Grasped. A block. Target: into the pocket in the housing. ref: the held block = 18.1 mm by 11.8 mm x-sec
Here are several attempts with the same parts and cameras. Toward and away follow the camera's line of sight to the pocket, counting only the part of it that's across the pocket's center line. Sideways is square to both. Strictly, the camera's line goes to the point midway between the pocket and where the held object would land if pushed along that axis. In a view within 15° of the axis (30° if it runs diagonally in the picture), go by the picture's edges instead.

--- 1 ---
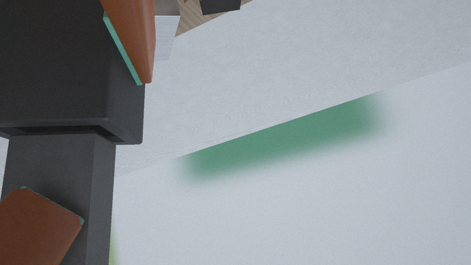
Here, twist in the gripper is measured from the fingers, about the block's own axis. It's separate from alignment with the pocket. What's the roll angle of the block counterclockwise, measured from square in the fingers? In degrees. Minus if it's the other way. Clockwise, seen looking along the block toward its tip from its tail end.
20.5

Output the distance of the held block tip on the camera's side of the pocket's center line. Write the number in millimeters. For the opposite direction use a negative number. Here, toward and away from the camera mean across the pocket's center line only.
0.4

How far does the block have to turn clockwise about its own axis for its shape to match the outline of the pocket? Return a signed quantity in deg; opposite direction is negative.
0.0

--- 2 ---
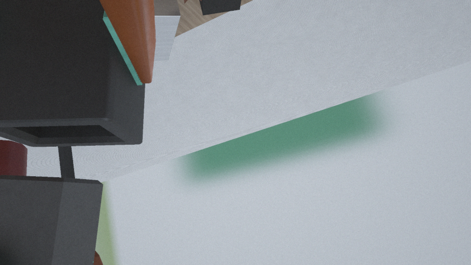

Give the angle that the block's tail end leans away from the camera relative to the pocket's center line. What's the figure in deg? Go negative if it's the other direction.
5.1

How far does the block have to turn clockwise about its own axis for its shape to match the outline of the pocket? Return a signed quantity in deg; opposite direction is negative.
15.4

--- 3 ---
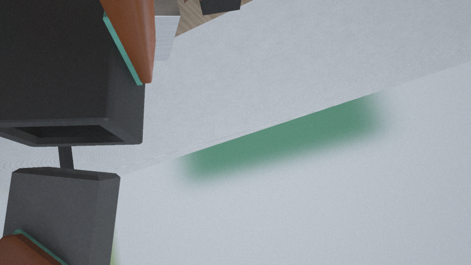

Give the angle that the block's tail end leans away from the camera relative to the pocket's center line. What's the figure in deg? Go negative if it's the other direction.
12.1

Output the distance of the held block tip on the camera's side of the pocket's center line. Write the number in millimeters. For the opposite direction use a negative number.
1.3

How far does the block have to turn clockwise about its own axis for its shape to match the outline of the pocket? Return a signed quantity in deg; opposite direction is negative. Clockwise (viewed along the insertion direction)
0.0

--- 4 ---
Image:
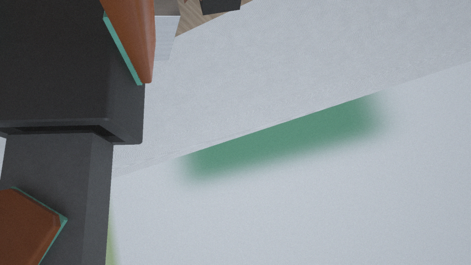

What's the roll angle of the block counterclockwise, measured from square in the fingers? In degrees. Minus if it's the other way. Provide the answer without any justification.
0.0

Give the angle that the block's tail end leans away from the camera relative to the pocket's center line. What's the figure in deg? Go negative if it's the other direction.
0.0

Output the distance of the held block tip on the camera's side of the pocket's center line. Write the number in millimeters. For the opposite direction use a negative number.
0.0

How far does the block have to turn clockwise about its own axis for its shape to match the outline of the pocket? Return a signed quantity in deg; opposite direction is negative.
0.0

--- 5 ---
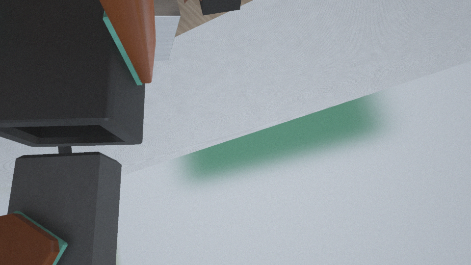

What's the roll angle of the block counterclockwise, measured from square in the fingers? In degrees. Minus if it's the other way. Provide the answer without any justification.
-6.5

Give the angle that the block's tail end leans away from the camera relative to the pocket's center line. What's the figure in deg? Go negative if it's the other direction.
-2.1

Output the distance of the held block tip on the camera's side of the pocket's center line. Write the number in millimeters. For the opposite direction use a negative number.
-0.1

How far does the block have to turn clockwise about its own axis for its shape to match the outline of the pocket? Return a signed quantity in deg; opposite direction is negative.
1.9

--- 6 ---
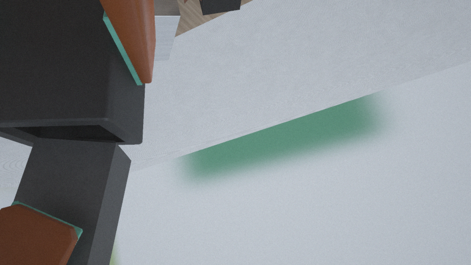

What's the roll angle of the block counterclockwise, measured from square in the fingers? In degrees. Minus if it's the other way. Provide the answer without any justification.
10.2

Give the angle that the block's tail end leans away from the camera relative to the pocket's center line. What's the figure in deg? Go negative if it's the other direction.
-6.4

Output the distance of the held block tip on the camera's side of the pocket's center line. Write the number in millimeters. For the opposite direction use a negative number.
-2.0

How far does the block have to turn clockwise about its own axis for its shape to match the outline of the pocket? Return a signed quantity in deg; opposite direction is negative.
-0.7

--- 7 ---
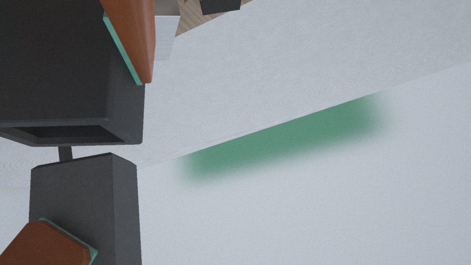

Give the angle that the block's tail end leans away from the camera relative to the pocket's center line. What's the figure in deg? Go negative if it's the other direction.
-6.3

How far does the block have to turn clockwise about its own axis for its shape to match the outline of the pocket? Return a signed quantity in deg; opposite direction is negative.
7.0
